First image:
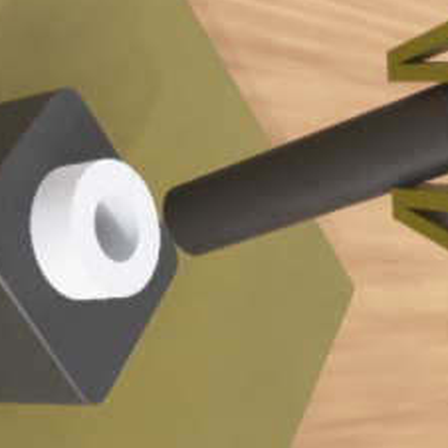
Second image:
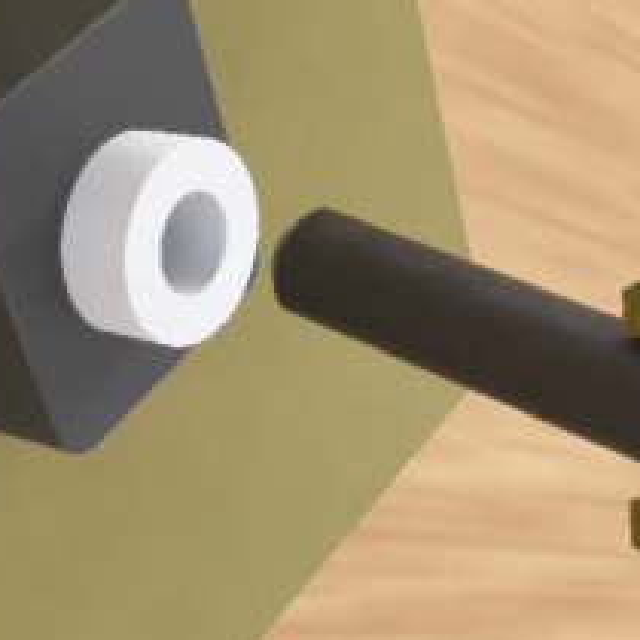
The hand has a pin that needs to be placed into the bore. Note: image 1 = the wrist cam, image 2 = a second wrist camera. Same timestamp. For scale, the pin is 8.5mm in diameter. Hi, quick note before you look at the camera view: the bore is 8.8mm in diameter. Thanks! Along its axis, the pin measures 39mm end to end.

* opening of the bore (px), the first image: (117,227)
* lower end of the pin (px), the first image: (177,224)
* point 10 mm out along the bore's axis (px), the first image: (183,219)
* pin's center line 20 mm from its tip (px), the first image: (322,172)
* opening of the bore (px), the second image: (194,243)
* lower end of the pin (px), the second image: (294,254)
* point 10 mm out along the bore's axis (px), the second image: (297,261)
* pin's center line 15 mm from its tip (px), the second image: (462,322)
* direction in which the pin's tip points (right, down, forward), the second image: [-0.65, -0.34, 0.68]
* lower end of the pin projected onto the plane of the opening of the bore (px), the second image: (197,237)
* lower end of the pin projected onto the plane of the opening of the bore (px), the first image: (115,231)
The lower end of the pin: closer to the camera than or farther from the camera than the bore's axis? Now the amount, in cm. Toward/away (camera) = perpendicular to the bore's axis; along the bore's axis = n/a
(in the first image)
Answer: 0.03 cm closer
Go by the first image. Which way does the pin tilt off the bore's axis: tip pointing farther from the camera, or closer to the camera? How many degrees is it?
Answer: 0.9° farther
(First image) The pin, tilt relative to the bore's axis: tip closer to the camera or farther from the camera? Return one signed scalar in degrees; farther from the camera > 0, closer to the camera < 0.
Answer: 0.9
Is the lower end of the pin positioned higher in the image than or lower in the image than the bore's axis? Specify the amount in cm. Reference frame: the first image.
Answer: 0.05 cm lower
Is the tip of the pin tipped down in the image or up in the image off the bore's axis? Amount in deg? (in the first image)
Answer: 10.6° down
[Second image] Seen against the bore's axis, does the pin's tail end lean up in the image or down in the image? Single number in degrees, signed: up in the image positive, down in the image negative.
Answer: -10.5
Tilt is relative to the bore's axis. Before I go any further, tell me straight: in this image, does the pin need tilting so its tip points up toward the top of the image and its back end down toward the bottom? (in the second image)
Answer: No
